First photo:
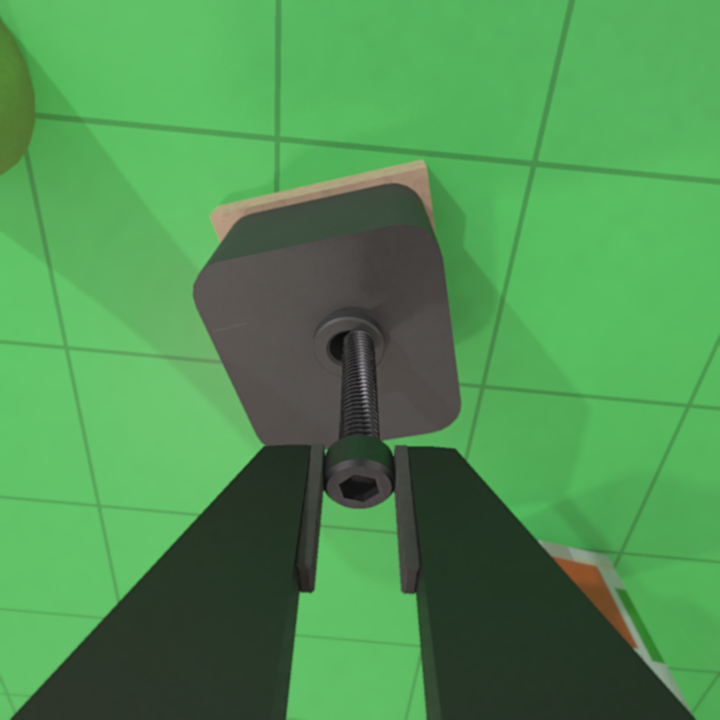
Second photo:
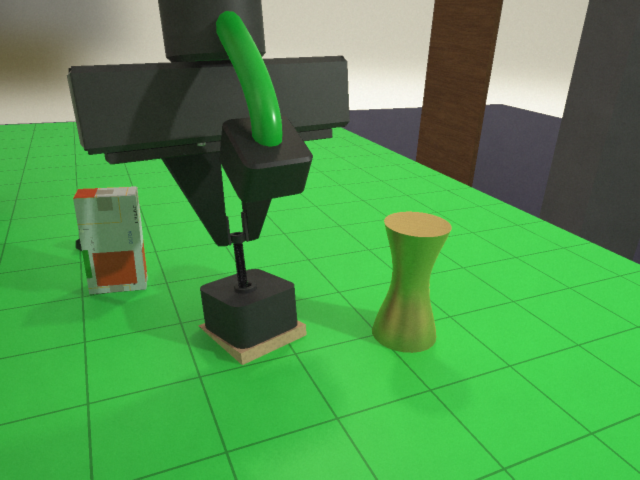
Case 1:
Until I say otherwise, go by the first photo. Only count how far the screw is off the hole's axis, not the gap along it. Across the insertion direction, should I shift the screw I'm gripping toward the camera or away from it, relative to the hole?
I should shift it away from the camera.
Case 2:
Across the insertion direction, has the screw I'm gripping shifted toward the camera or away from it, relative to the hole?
It has shifted toward the camera.
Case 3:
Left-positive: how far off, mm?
-1.9 mm
